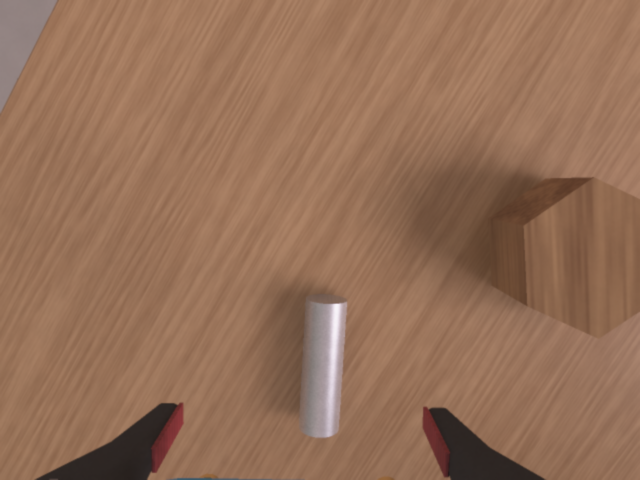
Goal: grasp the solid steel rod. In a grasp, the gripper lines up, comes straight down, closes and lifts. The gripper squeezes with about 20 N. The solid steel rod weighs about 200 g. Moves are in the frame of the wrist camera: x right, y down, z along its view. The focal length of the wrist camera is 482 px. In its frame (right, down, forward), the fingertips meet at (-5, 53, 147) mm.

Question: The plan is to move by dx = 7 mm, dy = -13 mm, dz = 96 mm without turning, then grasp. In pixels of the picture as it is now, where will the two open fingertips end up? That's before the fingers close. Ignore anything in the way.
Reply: (250, 319) and (395, 322)

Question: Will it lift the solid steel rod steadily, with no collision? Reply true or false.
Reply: false

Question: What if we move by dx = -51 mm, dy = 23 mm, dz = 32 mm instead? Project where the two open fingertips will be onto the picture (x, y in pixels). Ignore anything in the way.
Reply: (72, 444) and (268, 447)

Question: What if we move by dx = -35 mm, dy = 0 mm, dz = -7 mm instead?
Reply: (55, 421) and (307, 425)

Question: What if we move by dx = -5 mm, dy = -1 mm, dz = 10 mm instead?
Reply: (177, 398) and (400, 402)

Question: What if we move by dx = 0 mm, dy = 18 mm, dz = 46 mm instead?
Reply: (216, 415) and (398, 418)

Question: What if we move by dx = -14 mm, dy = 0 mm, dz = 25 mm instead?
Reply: (163, 387) and (367, 390)

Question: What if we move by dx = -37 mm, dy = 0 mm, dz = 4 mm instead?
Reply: (69, 408) and (302, 412)

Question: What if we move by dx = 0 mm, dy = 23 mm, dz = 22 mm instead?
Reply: (201, 456) and (409, 459)

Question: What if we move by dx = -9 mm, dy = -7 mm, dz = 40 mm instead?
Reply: (190, 356) and (377, 359)
